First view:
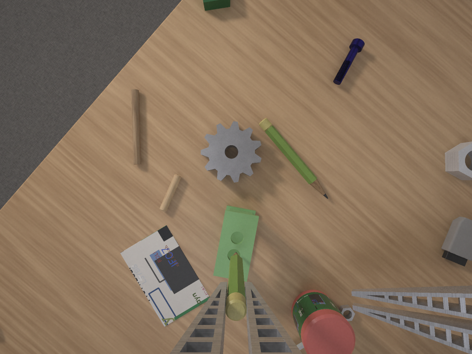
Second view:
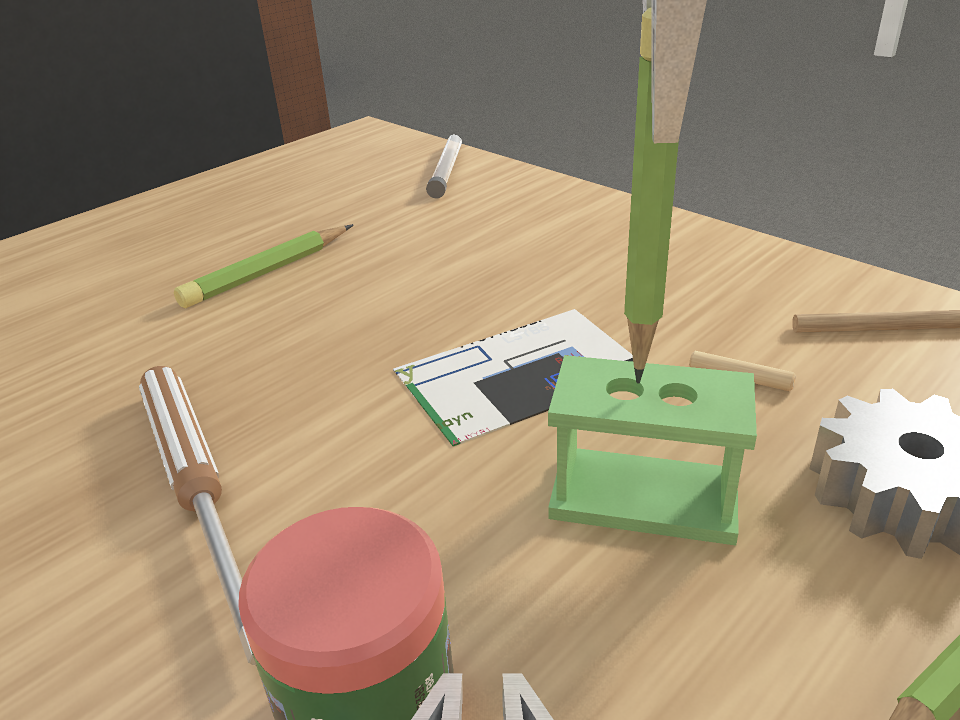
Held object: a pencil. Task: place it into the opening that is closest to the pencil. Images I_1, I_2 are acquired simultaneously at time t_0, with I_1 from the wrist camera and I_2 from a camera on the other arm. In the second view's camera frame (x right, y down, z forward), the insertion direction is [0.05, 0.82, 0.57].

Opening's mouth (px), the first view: (233, 255)
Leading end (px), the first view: (235, 252)
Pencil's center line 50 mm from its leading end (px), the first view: (235, 273)
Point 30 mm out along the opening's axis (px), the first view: (233, 267)
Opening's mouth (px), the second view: (624, 388)
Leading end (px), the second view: (638, 382)
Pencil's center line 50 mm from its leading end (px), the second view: (650, 221)
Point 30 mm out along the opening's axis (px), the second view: (630, 299)
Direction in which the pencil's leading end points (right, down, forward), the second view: [0.05, 0.82, 0.57]
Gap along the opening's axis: 3.5 mm
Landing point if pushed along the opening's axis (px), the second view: (637, 392)
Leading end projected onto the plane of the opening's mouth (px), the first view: (235, 251)

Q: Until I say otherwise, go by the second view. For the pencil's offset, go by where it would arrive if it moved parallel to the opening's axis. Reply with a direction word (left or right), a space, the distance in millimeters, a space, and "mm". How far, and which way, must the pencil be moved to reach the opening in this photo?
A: left 3.7 mm

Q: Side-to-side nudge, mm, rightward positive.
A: -3.7 mm

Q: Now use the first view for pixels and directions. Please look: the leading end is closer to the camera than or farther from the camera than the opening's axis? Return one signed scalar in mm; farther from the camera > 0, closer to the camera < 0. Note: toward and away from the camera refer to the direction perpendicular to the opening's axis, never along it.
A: -3.5

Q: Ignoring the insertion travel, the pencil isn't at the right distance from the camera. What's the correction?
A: Move it farther from the camera.
